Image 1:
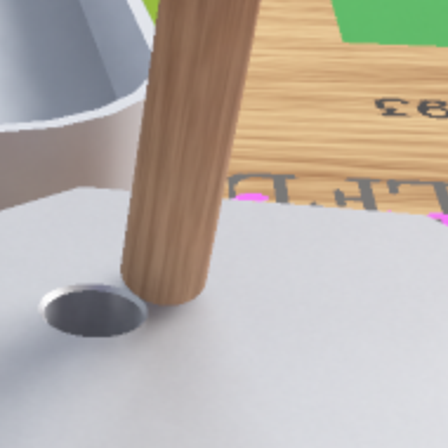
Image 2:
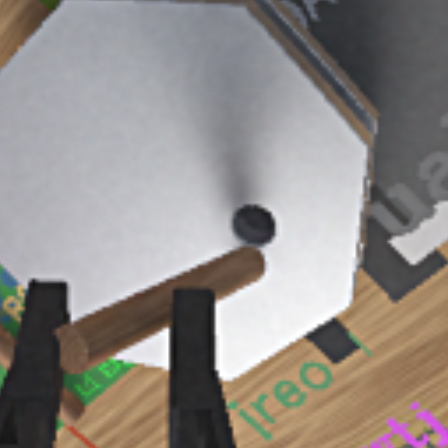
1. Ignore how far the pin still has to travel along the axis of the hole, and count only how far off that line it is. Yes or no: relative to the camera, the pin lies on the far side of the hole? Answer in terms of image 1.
Yes

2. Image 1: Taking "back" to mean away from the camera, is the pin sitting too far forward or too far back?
too far back

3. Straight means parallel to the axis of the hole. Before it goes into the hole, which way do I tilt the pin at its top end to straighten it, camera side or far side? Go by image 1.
Far side

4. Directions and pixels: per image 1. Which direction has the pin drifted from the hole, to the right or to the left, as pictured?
It has drifted to the right.

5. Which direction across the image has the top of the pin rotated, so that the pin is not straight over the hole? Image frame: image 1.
Right
